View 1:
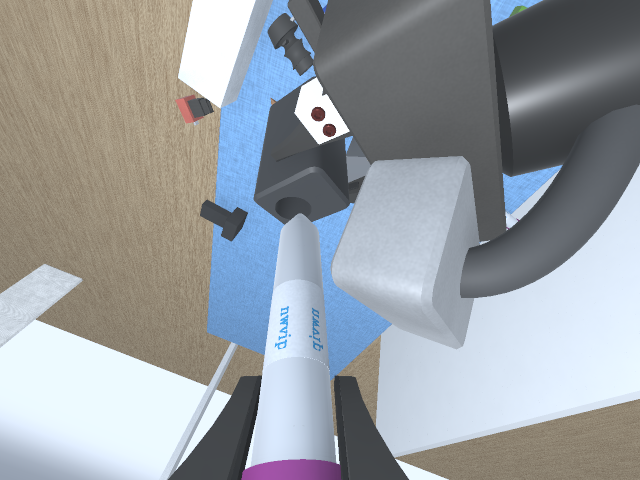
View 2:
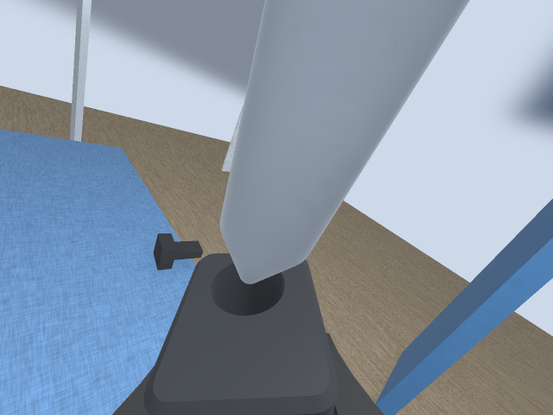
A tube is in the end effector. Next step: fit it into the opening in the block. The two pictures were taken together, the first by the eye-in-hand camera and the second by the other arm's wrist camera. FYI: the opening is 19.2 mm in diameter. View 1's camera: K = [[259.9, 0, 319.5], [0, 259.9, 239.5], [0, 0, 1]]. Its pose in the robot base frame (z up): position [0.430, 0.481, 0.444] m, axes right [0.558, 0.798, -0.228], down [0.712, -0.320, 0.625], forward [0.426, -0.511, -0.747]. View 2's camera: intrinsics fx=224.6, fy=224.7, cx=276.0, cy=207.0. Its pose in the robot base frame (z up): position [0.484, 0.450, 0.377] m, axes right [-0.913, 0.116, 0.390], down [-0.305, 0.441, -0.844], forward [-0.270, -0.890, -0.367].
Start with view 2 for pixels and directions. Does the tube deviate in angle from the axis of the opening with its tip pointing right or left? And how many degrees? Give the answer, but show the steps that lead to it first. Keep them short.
Tip at (249, 275)
30 mm back along its center line: (295, 159)
If it were straight, that would be at (242, 137)
The difference has a component of 47.4 px right
At about 6.44 px/mm, that's 47.4 / 6.44 = 7.4 mm
Its rear end leans asin(7.4 / 30) = 14° that way, so its tip points left
So: Left, 14°
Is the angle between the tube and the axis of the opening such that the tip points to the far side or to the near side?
Far side
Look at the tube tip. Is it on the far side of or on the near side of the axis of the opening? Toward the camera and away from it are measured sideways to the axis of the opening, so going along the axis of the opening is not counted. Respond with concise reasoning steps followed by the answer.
View 2: tip at (249, 275), opening at (248, 283)
View 1: tip at (300, 217), opening at (293, 209)
Let g be the gap along the axis, d the offset away from view 2's camera, and s the offset to the right in view 2
s ≈ 0.3 mm
In view 2 it looks 1.8 mm out along the axis: 0.71 g + 0.7 d = 1.8
In view 1 it looks 3.7 mm across the axis (right is positive): -0.69 d - 0.72 s = 3.7
Solving: g = 8.1 mm, d = -5.7 mm
So: Near side
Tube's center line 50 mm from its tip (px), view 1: (298, 295)
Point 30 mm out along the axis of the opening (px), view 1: (289, 260)
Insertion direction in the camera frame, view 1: [0.00, -0.85, 0.53]
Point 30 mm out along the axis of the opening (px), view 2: (242, 173)
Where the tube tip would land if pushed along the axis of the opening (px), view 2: (250, 300)
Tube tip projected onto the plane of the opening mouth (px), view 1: (300, 204)
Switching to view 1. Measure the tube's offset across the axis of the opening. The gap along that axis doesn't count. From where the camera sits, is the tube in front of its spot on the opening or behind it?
in front
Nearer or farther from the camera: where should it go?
farther
